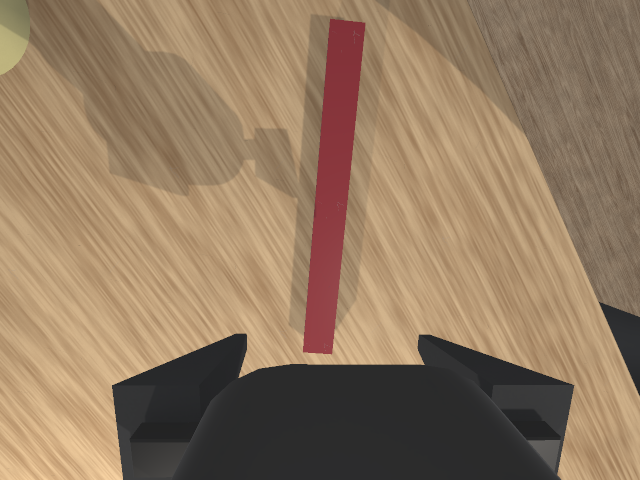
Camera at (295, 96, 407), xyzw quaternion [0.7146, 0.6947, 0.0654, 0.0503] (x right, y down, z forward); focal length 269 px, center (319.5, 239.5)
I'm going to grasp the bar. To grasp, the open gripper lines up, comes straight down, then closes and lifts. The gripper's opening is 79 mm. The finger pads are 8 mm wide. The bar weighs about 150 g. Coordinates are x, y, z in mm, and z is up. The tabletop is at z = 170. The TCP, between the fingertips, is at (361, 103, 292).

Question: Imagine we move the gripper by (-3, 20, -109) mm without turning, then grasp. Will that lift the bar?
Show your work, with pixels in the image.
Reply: Open fingertips: (300, 269) and (392, 270)
Their height above the table: 13 mm
Way in: clear.
The fingers overlap it by 13 mm from their tips.
Width at the pads: 24 mm
Once gripped, the pads press on it head-on.
Weight: about 150 g
Center of mass: (330, 202), 57 mm horizontally from the middle of where it's gripped
The pads can hold that.
Answer: Yes.
